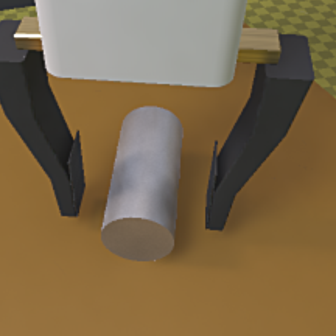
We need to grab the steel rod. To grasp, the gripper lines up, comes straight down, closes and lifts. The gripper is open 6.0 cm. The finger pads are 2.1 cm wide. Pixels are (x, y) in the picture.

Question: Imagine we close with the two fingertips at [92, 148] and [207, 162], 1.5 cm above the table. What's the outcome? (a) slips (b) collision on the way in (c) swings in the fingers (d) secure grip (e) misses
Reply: d
